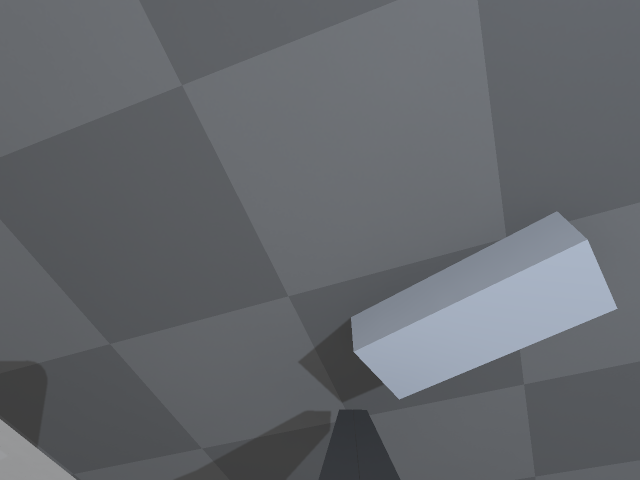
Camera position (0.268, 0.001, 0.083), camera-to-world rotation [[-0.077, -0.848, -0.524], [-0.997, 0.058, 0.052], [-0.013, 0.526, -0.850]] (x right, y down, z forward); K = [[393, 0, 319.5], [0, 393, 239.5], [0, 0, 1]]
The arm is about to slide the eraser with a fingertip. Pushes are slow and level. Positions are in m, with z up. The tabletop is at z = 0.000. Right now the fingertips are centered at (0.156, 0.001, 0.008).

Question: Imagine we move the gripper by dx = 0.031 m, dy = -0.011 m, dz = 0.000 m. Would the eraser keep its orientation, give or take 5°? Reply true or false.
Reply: false

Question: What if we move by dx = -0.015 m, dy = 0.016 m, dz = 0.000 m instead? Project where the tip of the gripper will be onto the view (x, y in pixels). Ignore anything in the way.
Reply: (305, 446)
